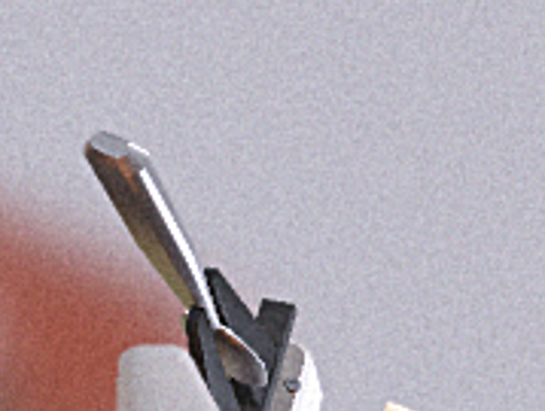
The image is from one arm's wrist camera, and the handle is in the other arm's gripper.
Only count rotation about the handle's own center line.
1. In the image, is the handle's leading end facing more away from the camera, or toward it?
Toward

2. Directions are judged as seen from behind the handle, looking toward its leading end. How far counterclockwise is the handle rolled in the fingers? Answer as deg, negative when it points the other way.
15.7
